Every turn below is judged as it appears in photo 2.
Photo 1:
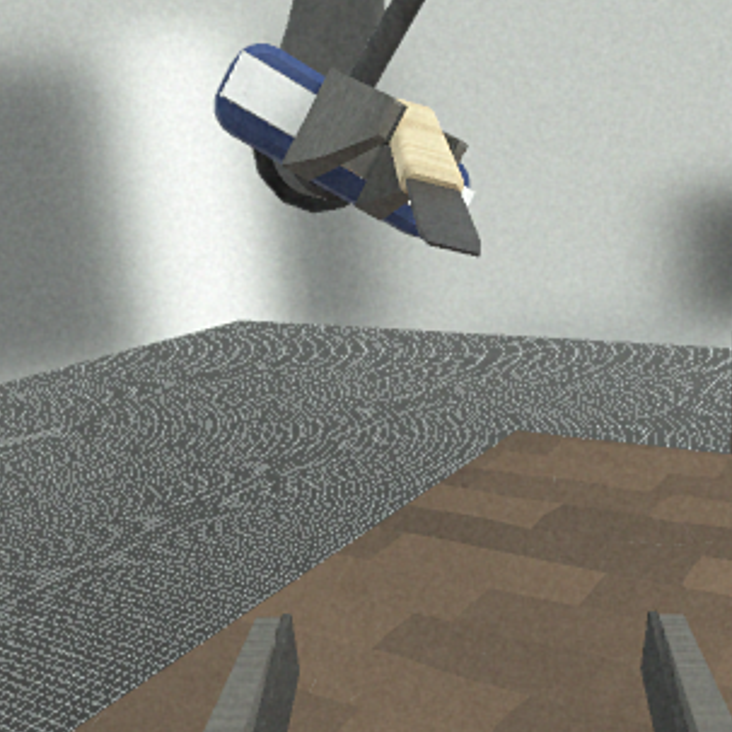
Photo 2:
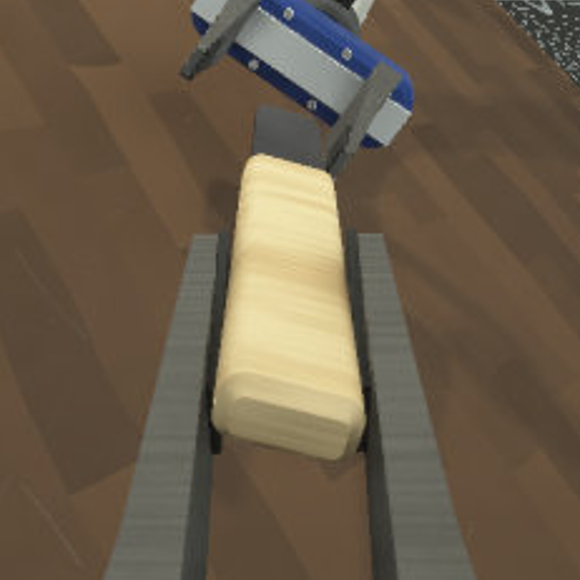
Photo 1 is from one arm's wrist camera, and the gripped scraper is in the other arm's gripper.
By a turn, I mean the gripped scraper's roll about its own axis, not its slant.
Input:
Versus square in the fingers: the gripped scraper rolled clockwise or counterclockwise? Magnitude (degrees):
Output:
clockwise, 16°
